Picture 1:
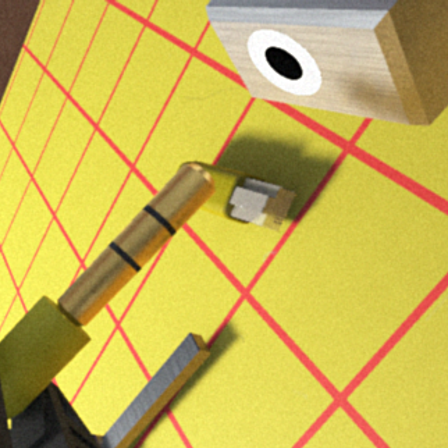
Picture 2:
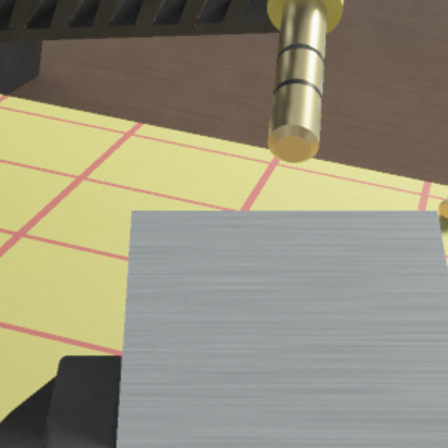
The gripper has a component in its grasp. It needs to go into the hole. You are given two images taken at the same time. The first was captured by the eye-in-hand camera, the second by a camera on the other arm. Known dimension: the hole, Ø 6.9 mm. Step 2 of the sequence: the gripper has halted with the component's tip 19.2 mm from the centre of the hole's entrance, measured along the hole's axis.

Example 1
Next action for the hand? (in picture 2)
Tilt the component's back end 6° left and 3° towards the camera, pivoting on its tip. Shift the component 1.0 mm right and 1.9 mm towards the camera. Then push it straight in.
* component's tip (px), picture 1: (204, 173)
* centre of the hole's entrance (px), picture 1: (283, 63)
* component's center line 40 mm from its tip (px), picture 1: (25, 361)
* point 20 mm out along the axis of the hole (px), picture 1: (191, 167)
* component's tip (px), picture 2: (292, 149)
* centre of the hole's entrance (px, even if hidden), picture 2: (309, 257)
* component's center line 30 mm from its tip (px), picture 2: (304, 8)
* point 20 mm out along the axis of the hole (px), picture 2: (299, 133)
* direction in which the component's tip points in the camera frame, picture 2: [-0.11, 0.61, -0.79]
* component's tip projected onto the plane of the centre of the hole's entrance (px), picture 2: (301, 269)
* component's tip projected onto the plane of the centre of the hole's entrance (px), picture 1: (292, 73)

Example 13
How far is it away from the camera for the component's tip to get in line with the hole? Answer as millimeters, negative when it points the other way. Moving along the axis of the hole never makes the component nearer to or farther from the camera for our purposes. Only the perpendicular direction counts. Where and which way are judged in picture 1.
-0.7
